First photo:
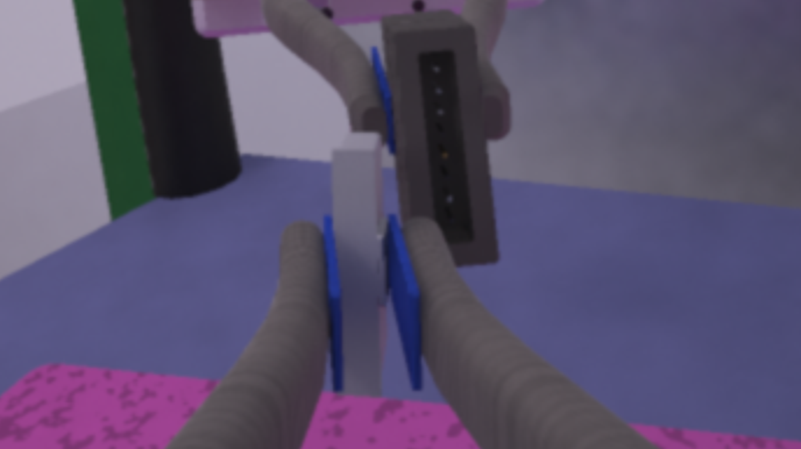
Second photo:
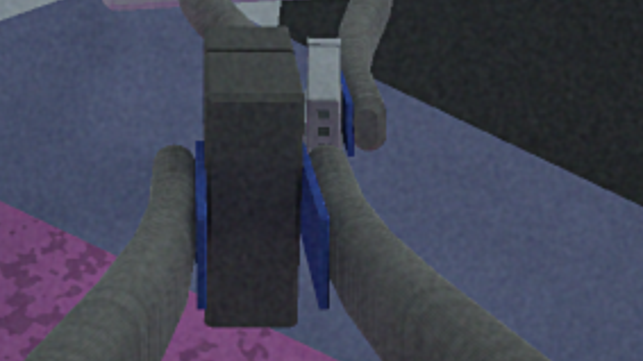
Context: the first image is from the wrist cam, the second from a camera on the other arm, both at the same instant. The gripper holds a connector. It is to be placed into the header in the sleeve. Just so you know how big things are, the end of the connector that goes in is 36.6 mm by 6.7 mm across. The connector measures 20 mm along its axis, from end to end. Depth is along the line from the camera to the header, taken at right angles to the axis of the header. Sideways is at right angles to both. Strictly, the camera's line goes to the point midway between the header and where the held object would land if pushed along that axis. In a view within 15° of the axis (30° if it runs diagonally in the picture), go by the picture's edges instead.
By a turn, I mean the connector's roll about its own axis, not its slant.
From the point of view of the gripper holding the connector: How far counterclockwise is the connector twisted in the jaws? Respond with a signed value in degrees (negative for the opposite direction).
0

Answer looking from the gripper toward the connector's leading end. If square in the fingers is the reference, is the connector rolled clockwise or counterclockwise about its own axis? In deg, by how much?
0 deg
